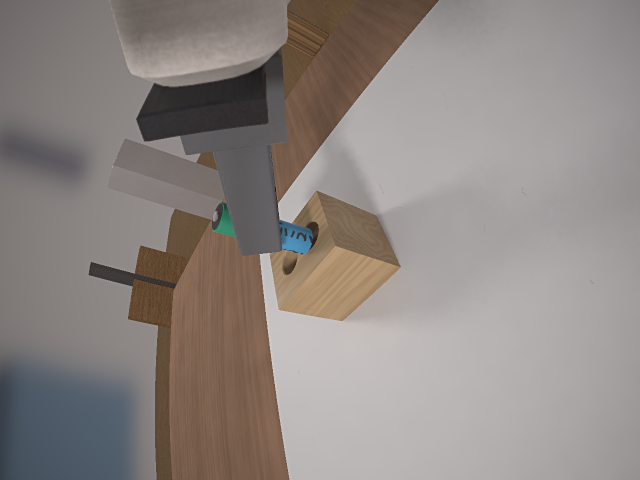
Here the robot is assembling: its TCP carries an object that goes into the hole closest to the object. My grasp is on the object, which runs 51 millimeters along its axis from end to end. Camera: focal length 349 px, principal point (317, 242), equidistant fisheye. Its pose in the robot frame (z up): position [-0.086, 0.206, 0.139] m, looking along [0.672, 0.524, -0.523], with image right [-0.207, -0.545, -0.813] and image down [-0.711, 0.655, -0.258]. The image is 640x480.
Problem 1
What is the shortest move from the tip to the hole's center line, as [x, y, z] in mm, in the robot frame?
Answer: [3.2, -2.2, 0.0]
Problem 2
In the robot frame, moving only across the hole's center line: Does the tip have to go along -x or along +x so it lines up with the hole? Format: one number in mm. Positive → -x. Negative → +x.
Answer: -3.2
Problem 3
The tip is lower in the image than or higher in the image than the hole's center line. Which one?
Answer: lower
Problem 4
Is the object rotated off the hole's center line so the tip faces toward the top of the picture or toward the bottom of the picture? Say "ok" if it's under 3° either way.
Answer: ok
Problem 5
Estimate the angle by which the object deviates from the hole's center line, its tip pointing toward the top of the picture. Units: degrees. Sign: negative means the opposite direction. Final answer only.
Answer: +1.4
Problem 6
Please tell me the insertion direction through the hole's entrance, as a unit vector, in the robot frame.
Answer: [0.00, 0.00, -1.00]
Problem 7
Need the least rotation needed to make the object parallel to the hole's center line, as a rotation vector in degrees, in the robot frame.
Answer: [0, 2, 0]
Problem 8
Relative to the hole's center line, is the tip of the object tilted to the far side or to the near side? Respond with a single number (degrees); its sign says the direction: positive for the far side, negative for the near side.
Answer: +1.6
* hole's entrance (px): (309, 235)
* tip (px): (305, 241)
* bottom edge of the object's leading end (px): (301, 254)
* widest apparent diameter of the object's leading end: 27 px
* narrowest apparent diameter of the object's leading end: 14 px
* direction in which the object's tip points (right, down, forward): [0.81, 0.23, 0.55]
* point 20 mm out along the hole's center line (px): (276, 225)
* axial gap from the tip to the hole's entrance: 1.8 mm
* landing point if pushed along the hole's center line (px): (308, 242)
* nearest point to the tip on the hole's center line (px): (306, 234)
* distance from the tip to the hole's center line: 3.9 mm
